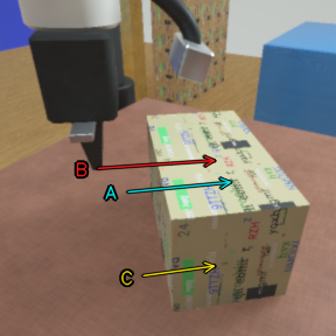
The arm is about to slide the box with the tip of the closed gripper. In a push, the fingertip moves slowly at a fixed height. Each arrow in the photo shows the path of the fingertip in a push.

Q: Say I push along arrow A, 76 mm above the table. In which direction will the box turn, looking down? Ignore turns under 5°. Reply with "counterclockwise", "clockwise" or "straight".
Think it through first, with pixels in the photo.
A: The push goes from (127, 191) to (230, 182).
In the photo, it goes mostly right.
The center of mass is at (208, 195). Projected to the push's height, it's at (210, 155).
The push's line passes below the center of mass.
Pushing right, below the center of mass, turns it counterclockwise.
Answer: counterclockwise
